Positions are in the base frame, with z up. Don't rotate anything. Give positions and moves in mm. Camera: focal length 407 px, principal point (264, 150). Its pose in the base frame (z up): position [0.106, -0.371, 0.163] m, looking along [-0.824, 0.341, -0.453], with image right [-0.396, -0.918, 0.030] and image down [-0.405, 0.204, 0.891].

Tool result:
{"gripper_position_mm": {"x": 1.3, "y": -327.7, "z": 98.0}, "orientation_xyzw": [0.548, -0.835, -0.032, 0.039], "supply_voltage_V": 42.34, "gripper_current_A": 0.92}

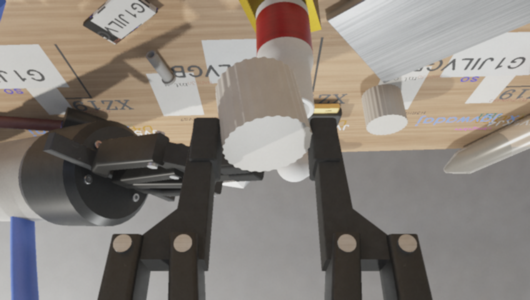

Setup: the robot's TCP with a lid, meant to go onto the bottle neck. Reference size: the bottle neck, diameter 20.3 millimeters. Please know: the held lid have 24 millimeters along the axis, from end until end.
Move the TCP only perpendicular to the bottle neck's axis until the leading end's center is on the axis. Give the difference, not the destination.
{"x": -25.2, "y": -2.5, "z": 0.0}
